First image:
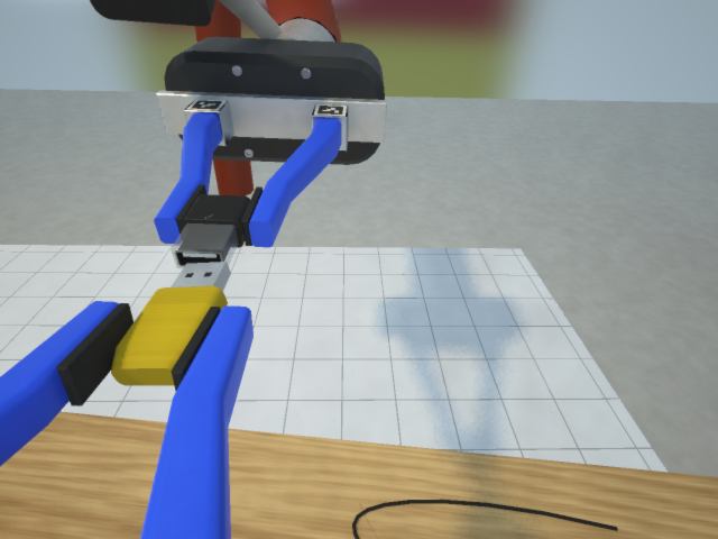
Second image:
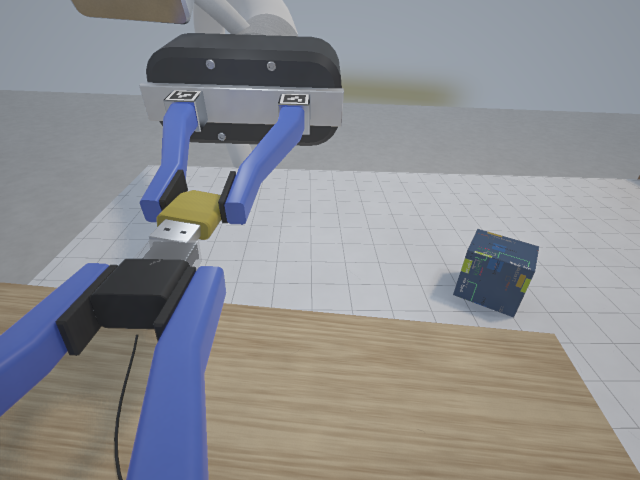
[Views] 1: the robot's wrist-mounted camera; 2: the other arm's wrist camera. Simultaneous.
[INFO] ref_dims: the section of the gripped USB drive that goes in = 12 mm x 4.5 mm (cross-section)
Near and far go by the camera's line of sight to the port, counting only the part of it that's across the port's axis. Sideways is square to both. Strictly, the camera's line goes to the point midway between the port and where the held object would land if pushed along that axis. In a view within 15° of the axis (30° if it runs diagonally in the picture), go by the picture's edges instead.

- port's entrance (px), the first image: (199, 259)
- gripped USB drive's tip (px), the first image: (209, 268)
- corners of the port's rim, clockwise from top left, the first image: (175, 251), (219, 253), (222, 266), (180, 265)
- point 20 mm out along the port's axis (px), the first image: (173, 308)
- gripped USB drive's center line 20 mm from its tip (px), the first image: (179, 319)
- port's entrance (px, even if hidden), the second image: (175, 250)
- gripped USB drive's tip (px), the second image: (168, 245)
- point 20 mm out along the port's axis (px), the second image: (196, 222)
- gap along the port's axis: 3.4 mm
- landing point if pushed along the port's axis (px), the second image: (163, 251)
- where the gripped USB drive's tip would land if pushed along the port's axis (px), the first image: (212, 260)

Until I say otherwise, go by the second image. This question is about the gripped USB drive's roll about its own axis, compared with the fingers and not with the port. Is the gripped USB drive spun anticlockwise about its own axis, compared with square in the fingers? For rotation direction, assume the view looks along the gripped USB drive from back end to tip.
yes

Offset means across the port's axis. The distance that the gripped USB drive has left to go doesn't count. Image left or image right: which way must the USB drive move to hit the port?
Image right

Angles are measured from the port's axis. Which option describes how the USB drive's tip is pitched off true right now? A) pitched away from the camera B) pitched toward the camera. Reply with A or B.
A

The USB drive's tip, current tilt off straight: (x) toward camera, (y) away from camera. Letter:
y

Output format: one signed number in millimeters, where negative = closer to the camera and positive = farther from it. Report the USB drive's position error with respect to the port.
2.6

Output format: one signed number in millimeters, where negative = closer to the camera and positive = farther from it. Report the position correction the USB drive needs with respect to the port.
-2.6

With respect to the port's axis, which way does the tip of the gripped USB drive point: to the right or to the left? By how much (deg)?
2° left

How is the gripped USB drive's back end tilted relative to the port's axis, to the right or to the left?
right

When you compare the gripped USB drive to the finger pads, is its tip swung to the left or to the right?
left

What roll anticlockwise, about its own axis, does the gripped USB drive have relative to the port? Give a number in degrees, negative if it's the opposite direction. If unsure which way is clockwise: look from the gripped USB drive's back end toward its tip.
8
